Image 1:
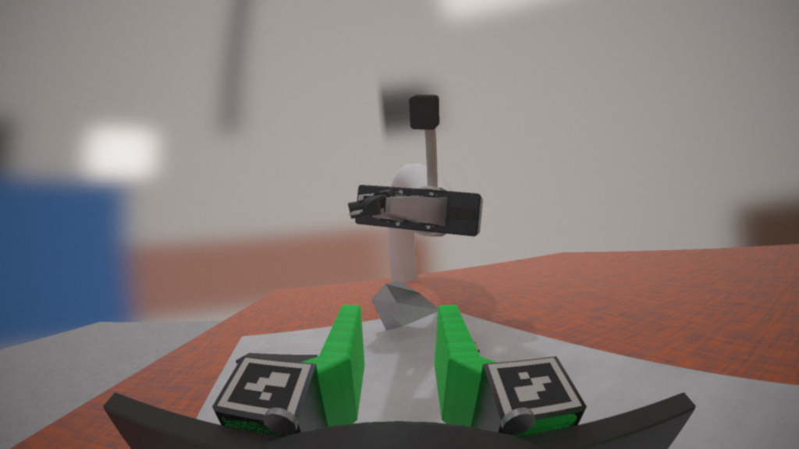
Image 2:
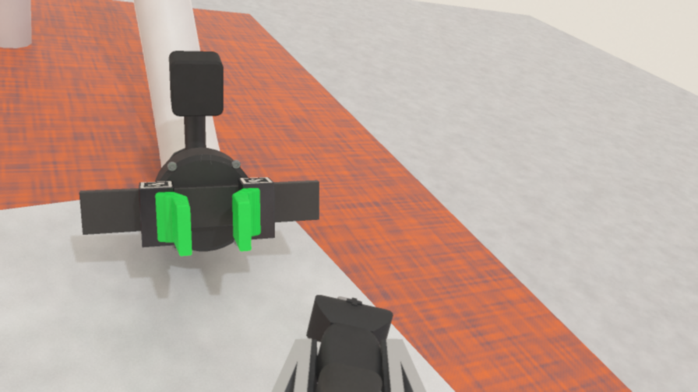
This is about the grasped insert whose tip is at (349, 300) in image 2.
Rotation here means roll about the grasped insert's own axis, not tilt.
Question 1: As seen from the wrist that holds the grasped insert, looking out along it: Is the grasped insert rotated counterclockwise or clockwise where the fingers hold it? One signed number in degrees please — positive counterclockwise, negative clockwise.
-13.2

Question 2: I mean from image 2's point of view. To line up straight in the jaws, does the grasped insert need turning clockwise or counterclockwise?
Counterclockwise
